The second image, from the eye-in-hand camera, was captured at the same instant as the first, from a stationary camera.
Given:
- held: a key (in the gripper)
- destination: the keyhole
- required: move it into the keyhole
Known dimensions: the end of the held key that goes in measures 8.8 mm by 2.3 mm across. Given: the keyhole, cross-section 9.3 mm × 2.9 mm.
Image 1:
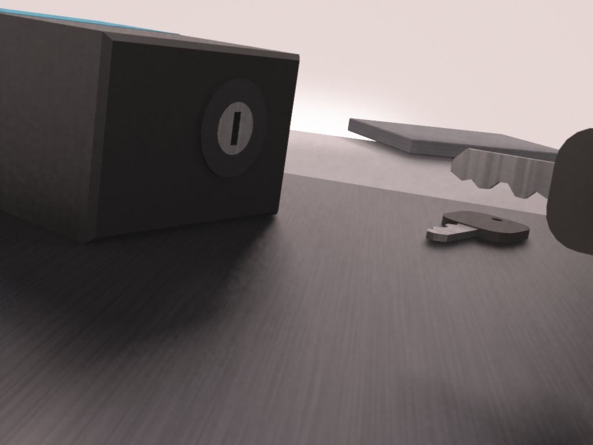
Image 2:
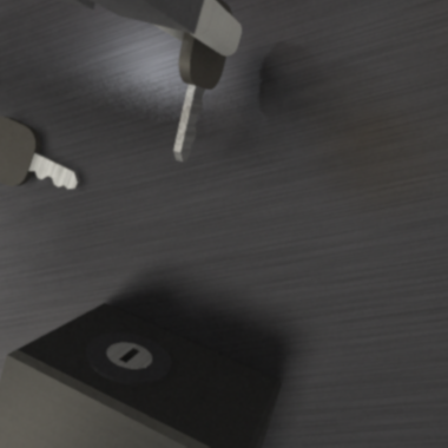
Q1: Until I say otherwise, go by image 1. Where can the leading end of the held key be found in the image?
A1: (453, 165)
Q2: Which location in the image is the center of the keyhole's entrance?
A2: (235, 128)
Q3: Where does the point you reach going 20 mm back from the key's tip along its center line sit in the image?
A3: (539, 180)
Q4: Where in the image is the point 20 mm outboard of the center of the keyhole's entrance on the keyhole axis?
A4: (293, 142)
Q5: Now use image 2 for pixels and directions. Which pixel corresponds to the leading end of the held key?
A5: (181, 160)
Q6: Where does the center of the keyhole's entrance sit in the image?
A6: (129, 355)
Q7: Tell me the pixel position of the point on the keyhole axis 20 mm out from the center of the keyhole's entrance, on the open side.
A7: (146, 297)
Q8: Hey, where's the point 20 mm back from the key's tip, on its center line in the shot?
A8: (195, 96)
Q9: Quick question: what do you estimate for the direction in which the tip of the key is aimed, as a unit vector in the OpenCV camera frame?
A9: [-0.23, 0.97, 0.10]
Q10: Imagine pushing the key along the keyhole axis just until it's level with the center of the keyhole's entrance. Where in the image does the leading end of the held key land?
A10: (124, 359)
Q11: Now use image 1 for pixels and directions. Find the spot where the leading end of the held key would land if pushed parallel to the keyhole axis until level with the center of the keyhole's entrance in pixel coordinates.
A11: (237, 115)
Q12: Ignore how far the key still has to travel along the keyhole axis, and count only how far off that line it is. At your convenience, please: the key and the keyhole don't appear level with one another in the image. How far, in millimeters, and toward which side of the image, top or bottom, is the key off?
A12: Toward the top, 4 mm
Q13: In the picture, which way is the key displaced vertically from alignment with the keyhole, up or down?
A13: Up
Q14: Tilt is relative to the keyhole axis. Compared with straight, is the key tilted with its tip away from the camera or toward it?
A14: It's tilted with its tip toward the camera.
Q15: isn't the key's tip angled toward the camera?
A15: yes
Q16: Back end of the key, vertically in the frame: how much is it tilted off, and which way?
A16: 3°, up
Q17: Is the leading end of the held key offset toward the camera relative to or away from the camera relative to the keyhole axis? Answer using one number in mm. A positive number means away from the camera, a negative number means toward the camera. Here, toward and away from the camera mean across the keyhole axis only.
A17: -1
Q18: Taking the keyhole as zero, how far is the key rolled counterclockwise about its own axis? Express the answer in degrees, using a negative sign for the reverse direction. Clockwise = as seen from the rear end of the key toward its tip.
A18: -1
